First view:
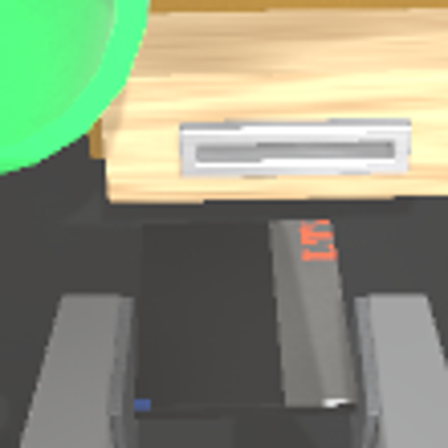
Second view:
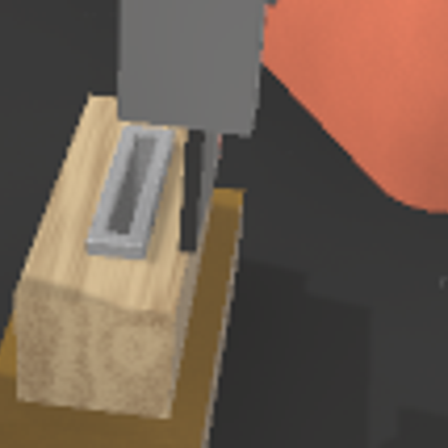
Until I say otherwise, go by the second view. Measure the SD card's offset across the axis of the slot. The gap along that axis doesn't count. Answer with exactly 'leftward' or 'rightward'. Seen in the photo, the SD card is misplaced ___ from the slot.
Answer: rightward
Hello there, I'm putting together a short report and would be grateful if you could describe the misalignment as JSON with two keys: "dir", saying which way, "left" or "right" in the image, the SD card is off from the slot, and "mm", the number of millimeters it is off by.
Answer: {"dir": "right", "mm": 9}
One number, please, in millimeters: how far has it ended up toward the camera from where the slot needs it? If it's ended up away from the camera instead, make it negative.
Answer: +9 mm
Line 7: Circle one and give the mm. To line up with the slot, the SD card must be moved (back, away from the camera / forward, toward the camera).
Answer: Back, away from the camera, 9 mm
